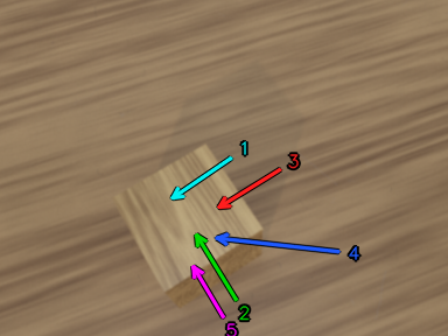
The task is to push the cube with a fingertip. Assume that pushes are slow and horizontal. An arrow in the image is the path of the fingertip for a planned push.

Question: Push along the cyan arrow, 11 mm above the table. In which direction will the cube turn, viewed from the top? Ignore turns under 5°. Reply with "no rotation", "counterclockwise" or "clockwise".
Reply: counterclockwise
